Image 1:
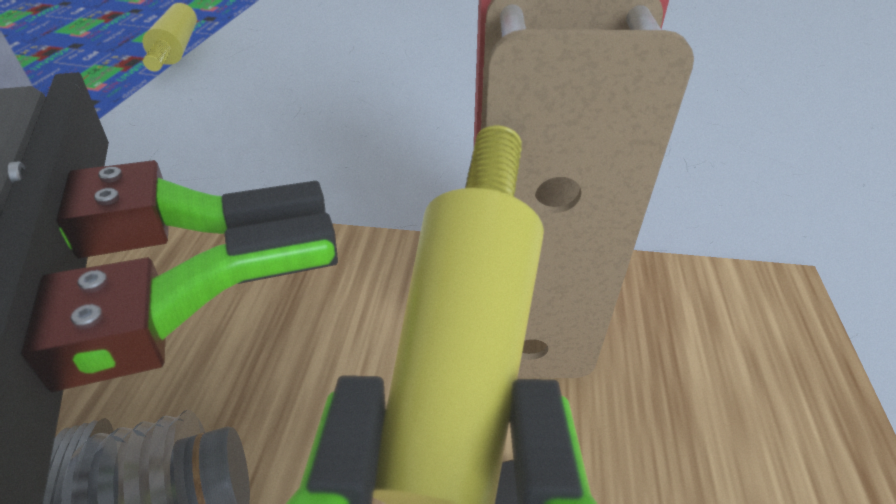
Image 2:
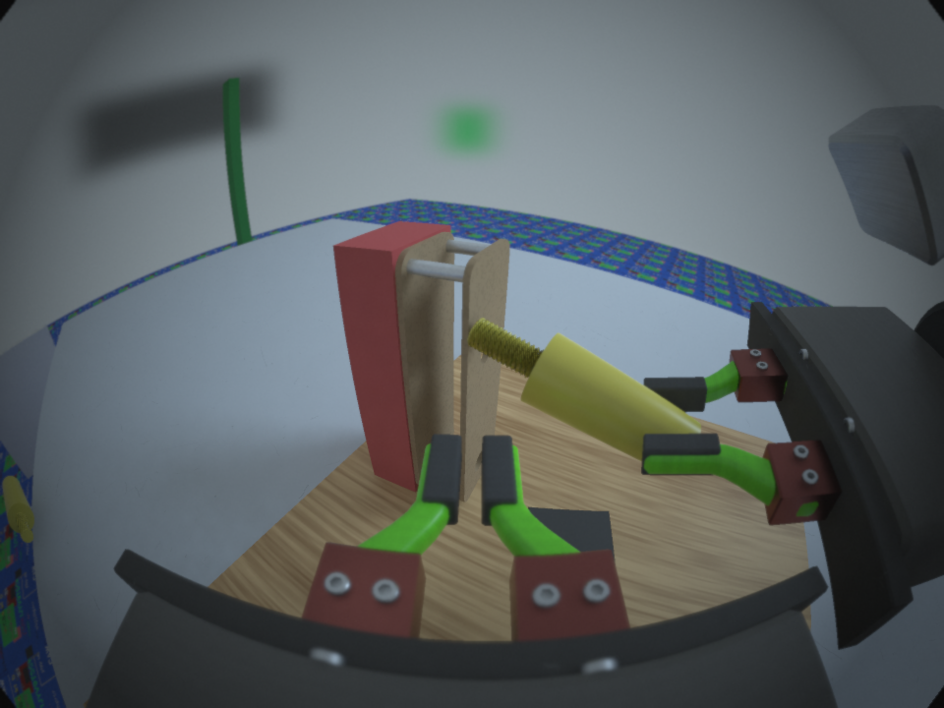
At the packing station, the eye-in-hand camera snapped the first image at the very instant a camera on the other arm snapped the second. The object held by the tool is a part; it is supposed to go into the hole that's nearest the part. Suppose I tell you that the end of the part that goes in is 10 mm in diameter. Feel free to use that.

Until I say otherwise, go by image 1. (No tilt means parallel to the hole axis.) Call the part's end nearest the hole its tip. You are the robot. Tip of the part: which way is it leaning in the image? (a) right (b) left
a
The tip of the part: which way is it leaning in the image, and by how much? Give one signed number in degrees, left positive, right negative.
-12°
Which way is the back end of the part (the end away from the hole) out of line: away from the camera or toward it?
Away from the camera
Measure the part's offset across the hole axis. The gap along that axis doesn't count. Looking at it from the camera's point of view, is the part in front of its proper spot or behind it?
front
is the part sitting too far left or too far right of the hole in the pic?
too far left
